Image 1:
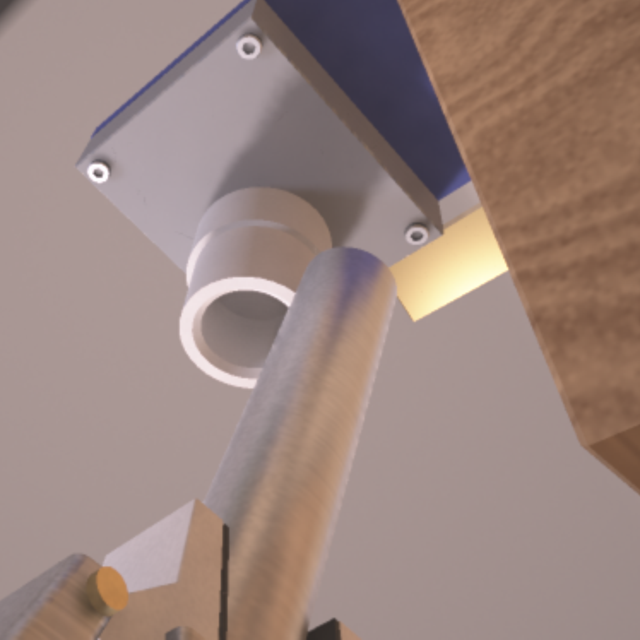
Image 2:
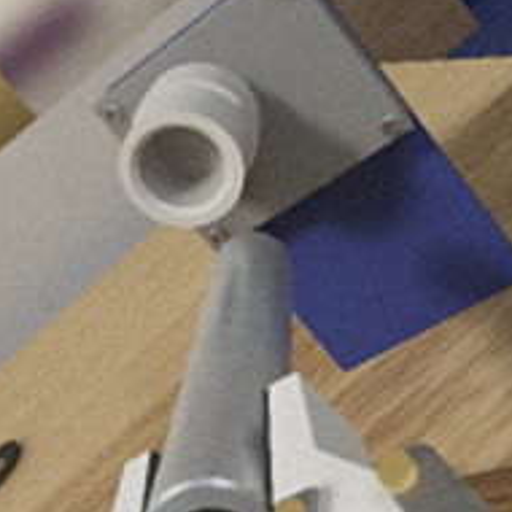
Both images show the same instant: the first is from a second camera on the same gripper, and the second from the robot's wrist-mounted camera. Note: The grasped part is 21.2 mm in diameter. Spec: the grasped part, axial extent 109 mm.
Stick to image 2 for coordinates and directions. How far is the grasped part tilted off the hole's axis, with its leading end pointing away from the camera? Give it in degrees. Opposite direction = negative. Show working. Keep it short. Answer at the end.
If it were straight, the grasped part would be seen about 32° from end-on
It's seen about 21° from end-on
Its rear end leans 32 - 21 = 11° nearer to the camera, so its leading end points further from the camera
Answer: 11

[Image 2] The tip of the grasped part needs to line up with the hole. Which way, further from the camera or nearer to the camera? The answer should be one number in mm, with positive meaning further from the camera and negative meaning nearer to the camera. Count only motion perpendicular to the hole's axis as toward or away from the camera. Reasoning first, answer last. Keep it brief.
Image 2: leading end at (253, 267), hole at (180, 170)
Image 1: leading end at (349, 286), hole at (249, 335)
Let g be the gap along the axis, d the offset away from image 2's camera, and s the offset to the right in image 2
s ≈ 27.1 mm
In image 2 it looks 17.1 mm out along the axis: 0.44 g + 0.89 d - 0.13 s = 17.1
In image 1 it looks -14.5 mm out along the axis: 0.63 g + 0.05 d - 0.77 s = -14.5
Solving: g = 8.6 mm, d = 18.9 mm
Answer: -18.9
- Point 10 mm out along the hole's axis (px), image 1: (245, 360)
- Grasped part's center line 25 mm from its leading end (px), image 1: (326, 353)
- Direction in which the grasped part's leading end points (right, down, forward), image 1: [0.35, -0.50, 0.79]
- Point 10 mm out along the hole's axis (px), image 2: (174, 185)
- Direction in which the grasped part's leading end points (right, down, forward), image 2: [0.13, -0.18, 0.97]
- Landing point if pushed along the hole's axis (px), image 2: (256, 251)
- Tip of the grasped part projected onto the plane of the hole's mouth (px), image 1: (349, 265)

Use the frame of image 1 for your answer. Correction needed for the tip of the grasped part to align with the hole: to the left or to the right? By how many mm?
22.8 mm left

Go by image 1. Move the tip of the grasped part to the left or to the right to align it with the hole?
Left
